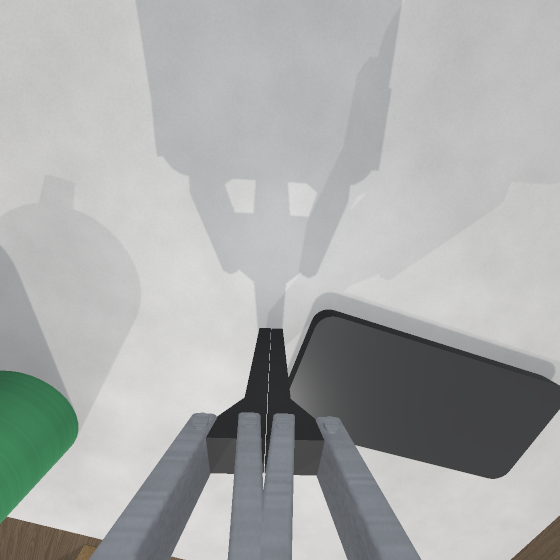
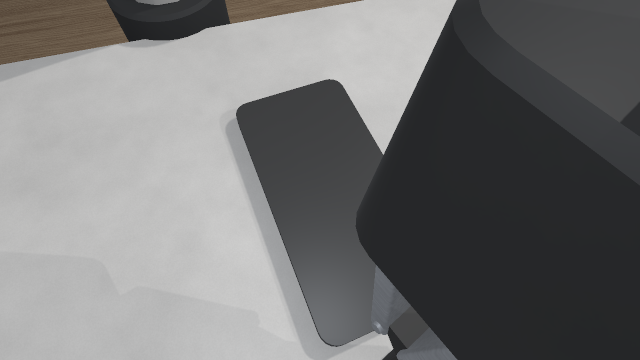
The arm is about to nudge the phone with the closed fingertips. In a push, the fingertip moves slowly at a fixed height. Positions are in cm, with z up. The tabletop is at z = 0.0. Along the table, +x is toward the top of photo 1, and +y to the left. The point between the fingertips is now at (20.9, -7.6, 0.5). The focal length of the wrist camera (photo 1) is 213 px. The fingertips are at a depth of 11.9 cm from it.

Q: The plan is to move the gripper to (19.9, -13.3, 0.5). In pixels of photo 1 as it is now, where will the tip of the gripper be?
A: (370, 356)

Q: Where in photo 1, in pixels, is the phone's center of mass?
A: (418, 401)

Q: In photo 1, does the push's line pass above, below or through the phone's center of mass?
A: Above it

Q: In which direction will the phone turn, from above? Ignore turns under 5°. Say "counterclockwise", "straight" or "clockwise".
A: clockwise

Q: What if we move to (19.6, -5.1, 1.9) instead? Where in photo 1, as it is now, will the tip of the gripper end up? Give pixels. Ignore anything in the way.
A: (221, 381)

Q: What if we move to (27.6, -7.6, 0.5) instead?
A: (268, 218)

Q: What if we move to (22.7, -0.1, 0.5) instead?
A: (129, 314)

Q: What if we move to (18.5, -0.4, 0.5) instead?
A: (146, 380)
